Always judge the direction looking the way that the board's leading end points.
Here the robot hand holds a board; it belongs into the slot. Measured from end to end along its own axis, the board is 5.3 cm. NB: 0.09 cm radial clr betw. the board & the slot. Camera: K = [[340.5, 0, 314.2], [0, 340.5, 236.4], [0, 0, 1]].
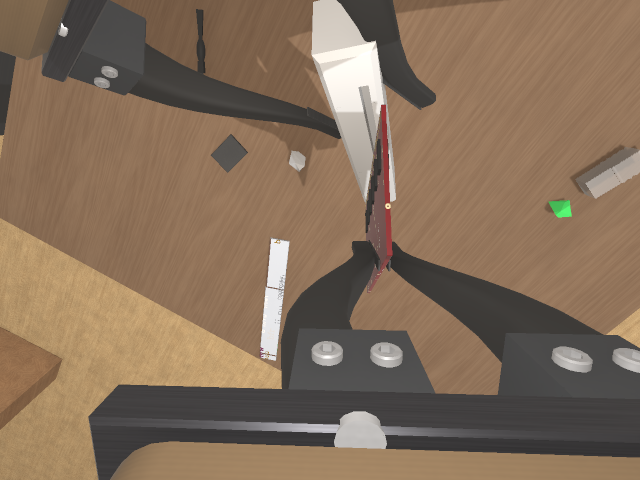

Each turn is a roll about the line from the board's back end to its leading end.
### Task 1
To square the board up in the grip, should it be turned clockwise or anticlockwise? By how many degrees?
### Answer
clockwise, 3°
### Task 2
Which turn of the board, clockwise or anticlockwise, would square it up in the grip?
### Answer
clockwise
